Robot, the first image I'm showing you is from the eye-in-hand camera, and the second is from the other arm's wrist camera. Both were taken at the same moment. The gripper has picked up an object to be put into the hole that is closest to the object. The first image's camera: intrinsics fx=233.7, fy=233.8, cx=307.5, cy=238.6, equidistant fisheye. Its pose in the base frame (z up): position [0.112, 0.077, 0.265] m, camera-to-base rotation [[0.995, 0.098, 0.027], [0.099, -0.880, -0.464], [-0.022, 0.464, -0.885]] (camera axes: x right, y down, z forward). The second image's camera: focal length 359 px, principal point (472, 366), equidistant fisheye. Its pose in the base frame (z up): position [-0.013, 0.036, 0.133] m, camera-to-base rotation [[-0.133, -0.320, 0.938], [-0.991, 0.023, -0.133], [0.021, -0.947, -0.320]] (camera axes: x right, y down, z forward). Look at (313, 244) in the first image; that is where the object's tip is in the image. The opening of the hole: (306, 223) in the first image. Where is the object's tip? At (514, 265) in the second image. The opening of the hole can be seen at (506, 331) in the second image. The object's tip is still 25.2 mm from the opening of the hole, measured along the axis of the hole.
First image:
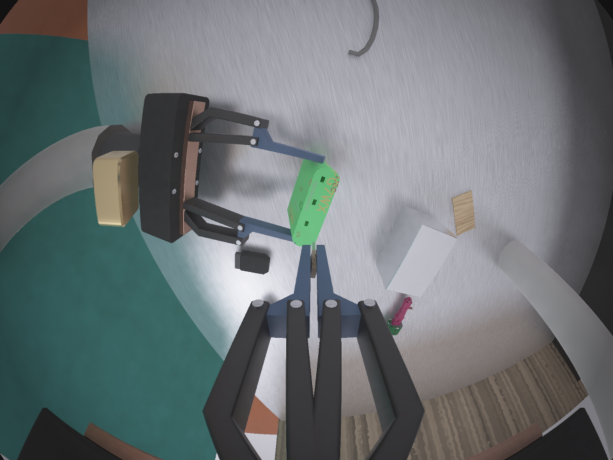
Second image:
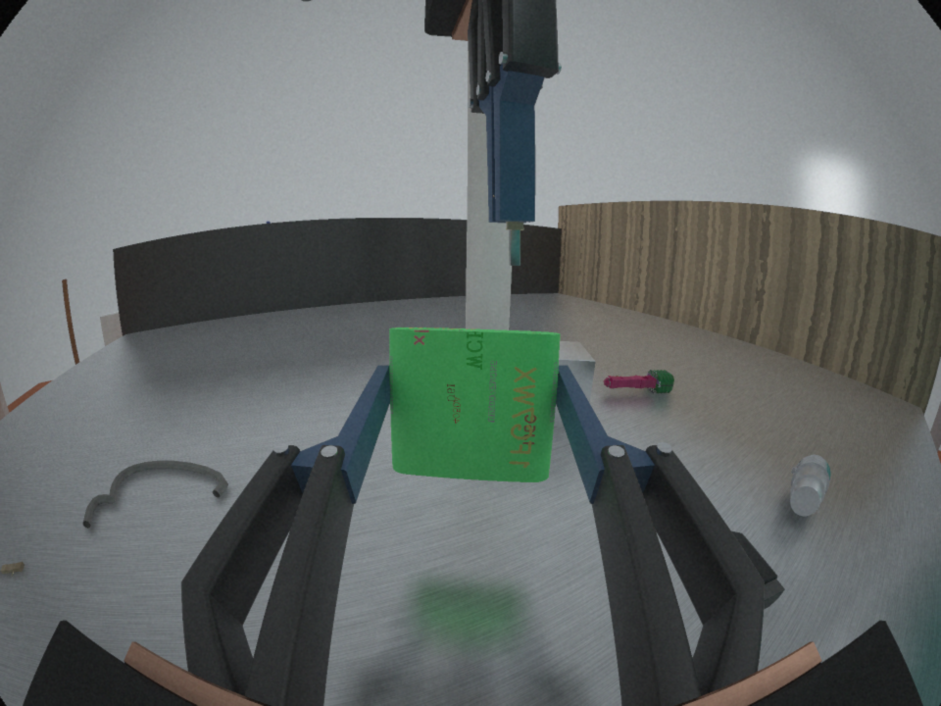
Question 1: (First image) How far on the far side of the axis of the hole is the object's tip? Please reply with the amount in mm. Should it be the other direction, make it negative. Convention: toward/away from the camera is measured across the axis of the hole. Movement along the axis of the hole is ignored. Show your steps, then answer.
The first image: tip at (313, 244), hole at (306, 223)
The second image: tip at (514, 265), hole at (506, 331)
Let g be the gap along the axis, d the offset away from the first image's camera, and s the offset to the right in the first image
s ≈ 0.2 mm
In the first image it looks 14.5 mm out along the axis: 0.47 g + 0.88 d = 14.5
In the second image it looks 25.3 mm out along the axis: 1.0 g + 0.03 d + 0.04 s = 25.3
Solving: g = 25.2 mm, d = 3.0 mm
Final answer: 3.0
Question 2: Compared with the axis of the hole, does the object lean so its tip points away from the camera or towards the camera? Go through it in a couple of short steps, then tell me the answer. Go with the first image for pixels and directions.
If it were straight, the object would be seen about 33° from end-on
It's seen about 27° from end-on
Its rear end leans 33 - 27 = 6° towards the camera, so its tip points away from the camera
Final answer: away
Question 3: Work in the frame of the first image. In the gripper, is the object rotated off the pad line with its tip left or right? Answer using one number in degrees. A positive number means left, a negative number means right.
0
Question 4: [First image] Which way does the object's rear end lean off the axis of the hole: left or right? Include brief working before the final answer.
Tip at (313, 244)
30 mm back along its center line: (313, 268)
If it were straight, that would be at (322, 271)
The difference has a component of 7.2 px left
At about 1.77 px/mm, that's 7.2 / 1.77 = 4.1 mm
Its rear end leans asin(4.1 / 30) = 8° that way, so its tip points right
Final answer: left
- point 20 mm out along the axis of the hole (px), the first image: (310, 236)
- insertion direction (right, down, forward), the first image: [-0.15, -0.50, 0.85]
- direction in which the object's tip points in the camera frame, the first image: [0.02, -0.44, 0.90]
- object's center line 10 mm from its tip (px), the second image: (514, 239)
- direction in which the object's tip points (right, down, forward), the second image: [0.01, 0.95, 0.32]
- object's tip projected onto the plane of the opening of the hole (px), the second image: (512, 331)
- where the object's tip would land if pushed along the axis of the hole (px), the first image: (307, 227)
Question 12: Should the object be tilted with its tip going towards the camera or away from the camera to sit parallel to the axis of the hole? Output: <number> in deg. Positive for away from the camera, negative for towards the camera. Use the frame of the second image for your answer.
-10
